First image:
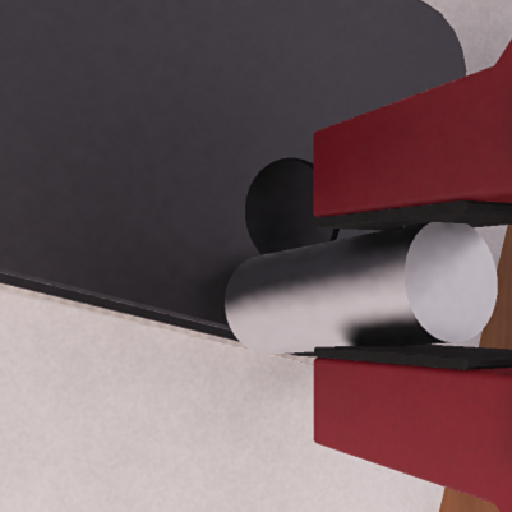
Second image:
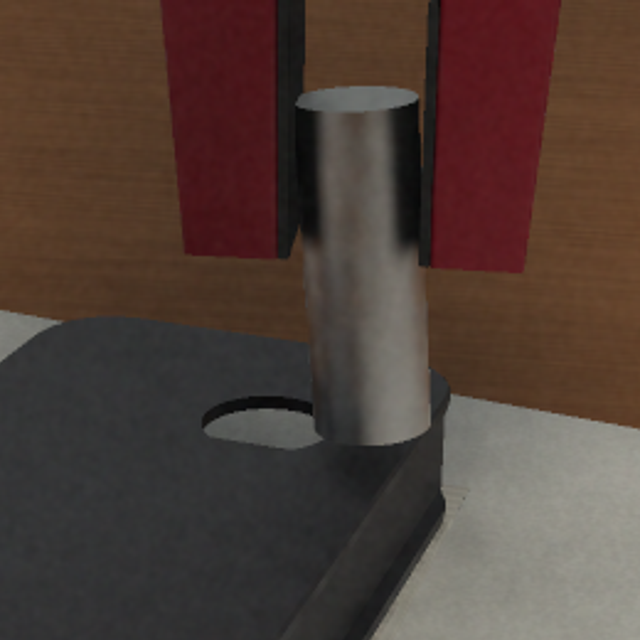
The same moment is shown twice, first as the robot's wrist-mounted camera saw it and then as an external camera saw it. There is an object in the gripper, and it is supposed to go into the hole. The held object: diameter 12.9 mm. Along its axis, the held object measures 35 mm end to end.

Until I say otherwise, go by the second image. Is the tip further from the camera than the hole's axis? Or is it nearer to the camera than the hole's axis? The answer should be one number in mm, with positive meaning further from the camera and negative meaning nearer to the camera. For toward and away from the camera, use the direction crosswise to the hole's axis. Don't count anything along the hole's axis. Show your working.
The second image: tip at (372, 424), hole at (268, 422)
The first image: tip at (267, 304), hole at (294, 213)
Let g be the gap along the axis, d the offset away from the second image's camera, and s the offset to the right in the second image
s ≈ 11.6 mm
In the second image it looks -0.1 mm out along the axis: 0.91 g + 0.41 d - 0.01 s = -0.1
In the first image it looks -4.9 mm out along the axis: 0.52 g + 0.85 d - 0.05 s = -4.9
Solving: g = 3.2 mm, d = -7.0 mm
=> -7.0

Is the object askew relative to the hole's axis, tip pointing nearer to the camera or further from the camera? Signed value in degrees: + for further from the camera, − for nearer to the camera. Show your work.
If it were straight, the object would be seen about 66° from end-on
It's seen about 69° from end-on
Its back end leans 69 - 66 = 3° further from the camera, so its tip points nearer to the camera
=> -3

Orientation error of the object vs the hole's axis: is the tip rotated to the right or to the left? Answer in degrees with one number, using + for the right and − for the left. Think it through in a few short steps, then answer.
Tip at (372, 424)
30 mm back along its center line: (358, 150)
If it were straight, that would be at (379, 154)
The difference has a component of 20.9 px to the left
At about 9.8 px/mm, that's 20.9 / 9.8 = 2.1 mm
Its back end leans asin(2.1 / 30) = 4° that way, so its tip points to the right
=> +4

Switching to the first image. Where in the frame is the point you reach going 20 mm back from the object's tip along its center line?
(362, 292)

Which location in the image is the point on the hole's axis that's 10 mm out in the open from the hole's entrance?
(334, 208)

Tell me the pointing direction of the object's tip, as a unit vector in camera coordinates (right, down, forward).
[-0.58, 0.08, 0.81]

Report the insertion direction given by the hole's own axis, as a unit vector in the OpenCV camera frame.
[-0.54, 0.00, 0.84]

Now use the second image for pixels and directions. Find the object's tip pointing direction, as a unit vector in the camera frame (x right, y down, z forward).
[0.03, 0.90, 0.44]

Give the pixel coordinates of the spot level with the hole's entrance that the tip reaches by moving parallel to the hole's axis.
(371, 450)

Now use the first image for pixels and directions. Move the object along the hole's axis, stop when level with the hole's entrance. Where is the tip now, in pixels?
(255, 304)

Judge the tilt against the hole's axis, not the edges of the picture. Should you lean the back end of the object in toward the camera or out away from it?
toward

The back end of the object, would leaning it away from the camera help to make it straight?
No

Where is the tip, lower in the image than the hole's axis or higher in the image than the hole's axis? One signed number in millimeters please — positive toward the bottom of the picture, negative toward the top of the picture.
+11.7

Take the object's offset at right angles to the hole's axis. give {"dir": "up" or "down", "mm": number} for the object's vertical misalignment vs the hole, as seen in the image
{"dir": "down", "mm": 11.7}
